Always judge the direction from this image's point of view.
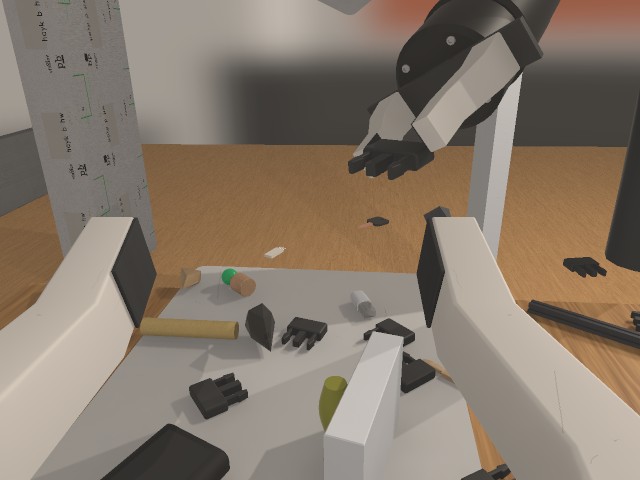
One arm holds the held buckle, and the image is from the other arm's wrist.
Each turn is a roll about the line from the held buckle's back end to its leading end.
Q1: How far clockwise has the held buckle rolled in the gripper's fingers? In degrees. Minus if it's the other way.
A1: 26
